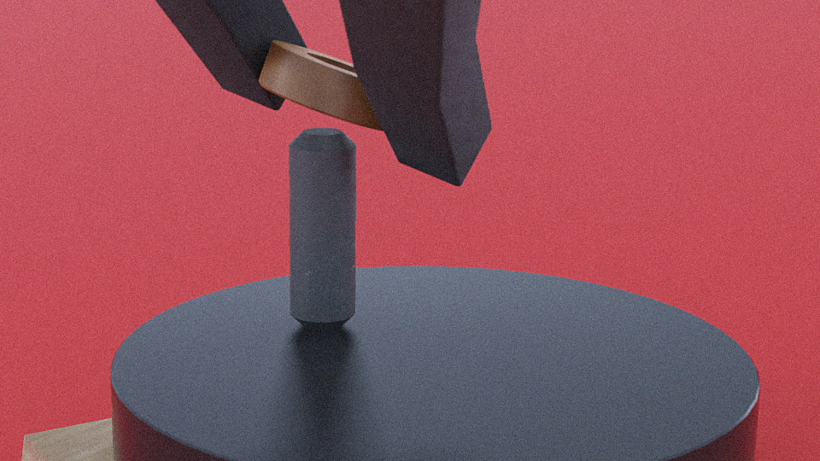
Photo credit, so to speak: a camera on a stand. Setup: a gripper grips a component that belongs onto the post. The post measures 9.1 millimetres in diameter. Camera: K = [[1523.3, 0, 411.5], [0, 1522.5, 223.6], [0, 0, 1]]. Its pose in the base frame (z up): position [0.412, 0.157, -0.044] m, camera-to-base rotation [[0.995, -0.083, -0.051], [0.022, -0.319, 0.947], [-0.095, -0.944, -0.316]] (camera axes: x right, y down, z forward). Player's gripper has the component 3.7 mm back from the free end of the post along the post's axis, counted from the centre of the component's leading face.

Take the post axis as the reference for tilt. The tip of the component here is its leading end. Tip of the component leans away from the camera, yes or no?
No
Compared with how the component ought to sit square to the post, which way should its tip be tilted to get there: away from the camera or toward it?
Away from the camera
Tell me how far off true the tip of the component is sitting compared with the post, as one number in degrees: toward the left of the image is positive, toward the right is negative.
19°
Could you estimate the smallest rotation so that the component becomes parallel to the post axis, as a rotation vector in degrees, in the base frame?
[5, -19, 1]
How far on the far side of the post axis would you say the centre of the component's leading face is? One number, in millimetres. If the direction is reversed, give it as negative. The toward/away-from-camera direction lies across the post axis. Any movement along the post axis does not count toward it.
-2.0
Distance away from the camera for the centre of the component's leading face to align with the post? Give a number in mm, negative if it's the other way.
2.0
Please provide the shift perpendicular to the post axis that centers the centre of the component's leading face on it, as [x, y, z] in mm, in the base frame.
[-0.6, 2.0, -0.1]
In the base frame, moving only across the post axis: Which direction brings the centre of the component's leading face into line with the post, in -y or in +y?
+y
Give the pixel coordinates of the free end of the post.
[322, 131]
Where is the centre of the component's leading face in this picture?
[326, 106]
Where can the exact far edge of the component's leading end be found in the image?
[324, 98]
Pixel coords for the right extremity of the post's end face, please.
[342, 131]
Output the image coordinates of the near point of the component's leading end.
[327, 115]
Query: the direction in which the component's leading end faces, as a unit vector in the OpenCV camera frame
[-0.34, 0.93, 0.16]
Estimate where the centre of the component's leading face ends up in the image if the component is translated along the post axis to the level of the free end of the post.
[326, 134]
